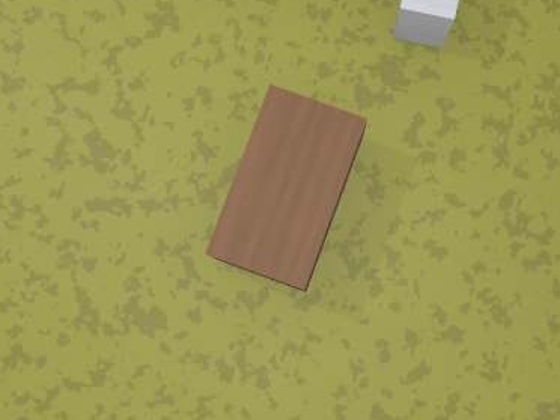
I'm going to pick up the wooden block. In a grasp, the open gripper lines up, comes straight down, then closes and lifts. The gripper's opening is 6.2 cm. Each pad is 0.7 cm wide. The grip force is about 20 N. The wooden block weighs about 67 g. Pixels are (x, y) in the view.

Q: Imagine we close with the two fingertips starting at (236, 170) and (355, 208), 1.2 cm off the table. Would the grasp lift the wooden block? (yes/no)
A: yes
